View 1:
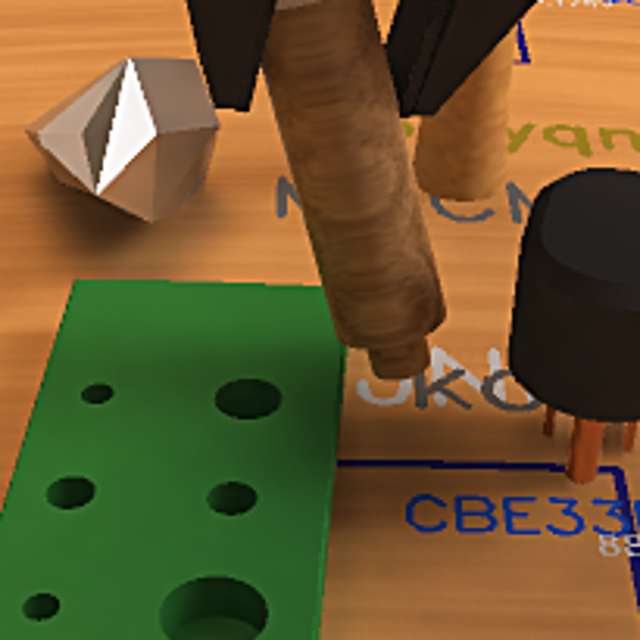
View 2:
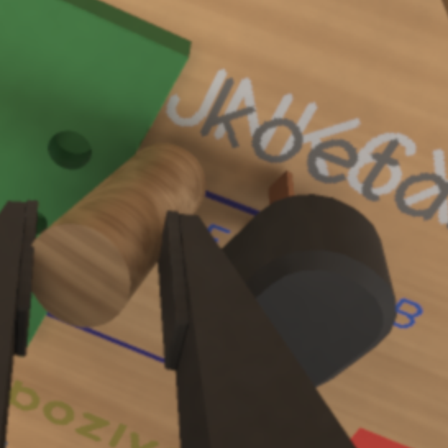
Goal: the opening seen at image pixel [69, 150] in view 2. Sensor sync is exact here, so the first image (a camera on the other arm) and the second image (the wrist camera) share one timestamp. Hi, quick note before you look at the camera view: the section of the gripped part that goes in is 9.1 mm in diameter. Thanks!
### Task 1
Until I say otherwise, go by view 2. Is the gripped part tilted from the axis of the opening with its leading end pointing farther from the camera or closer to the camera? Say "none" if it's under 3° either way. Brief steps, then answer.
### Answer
Leading end at [174, 172]
50 mm back along its center line: [99, 251]
If it were straight, that would be at [152, 324]
The difference has a component of 46.4 px closer to the camera
At about 4.73 px/mm, that's 46.4 / 4.73 = 9.8 mm
Its tail end leans asin(9.8 / 50) = 11° that way, so its leading end points farther from the camera
Answer: Farther
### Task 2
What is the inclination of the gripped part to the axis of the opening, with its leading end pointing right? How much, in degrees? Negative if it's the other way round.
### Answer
13
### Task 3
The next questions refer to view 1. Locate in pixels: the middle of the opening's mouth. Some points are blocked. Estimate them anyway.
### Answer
[248, 398]
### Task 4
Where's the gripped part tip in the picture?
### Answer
[402, 366]
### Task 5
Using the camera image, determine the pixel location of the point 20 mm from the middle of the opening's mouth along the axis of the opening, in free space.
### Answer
[246, 289]
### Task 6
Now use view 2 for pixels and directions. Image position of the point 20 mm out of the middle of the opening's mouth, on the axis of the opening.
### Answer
[51, 197]
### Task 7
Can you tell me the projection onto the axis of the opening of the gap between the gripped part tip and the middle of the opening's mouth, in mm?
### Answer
2.1 mm
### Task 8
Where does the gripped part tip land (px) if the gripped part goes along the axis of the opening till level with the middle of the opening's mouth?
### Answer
[175, 167]
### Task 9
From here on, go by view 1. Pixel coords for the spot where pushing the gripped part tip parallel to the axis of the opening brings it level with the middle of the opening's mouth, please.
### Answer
[401, 377]
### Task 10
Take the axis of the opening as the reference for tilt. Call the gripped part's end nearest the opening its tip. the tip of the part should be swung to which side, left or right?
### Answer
left
